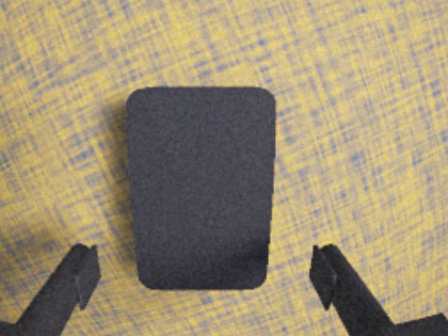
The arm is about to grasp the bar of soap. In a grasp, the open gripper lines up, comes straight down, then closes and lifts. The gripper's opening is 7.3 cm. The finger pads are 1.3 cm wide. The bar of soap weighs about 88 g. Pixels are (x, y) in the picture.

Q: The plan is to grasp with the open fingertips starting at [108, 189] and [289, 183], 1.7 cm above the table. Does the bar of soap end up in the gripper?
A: Yes
